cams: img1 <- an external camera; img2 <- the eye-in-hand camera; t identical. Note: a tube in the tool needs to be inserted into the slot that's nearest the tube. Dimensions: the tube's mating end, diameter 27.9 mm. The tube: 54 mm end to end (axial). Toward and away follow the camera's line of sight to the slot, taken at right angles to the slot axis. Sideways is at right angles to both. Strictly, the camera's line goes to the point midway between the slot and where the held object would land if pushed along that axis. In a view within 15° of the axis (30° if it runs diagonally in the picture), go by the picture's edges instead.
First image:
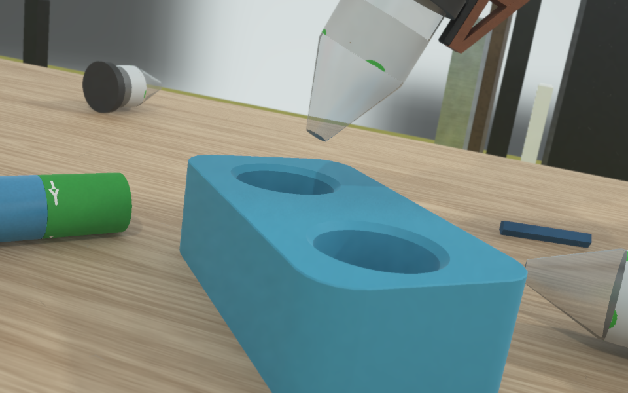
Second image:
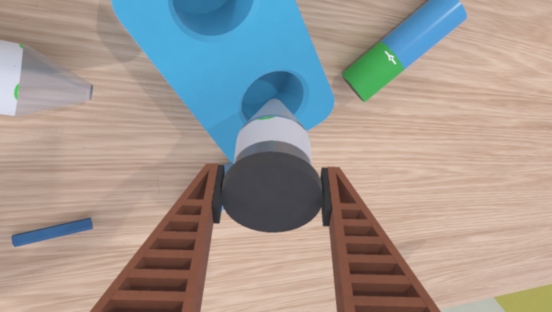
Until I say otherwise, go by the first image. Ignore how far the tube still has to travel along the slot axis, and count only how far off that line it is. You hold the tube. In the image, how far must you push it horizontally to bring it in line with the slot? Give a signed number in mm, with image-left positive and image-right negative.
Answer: +7.3 mm

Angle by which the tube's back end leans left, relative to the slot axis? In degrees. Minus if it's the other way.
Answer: -22

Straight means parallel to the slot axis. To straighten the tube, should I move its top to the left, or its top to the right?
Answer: Top to the left

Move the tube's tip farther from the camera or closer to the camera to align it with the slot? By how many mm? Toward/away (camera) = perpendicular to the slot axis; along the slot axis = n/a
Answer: 11.5 mm farther

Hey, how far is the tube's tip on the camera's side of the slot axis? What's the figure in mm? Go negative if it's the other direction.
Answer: +11.5
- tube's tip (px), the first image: (316, 135)
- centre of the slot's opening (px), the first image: (286, 178)
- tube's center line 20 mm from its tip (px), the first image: (351, 77)
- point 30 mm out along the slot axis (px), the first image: (299, 84)
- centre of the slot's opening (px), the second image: (274, 103)
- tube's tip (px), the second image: (274, 105)
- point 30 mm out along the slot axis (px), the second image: (300, 141)
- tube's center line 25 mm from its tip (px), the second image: (273, 143)
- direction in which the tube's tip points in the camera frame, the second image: [0.01, -0.66, 0.75]
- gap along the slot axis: 17.2 mm
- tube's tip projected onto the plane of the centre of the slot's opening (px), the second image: (260, 84)
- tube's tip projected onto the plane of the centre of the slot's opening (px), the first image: (307, 190)
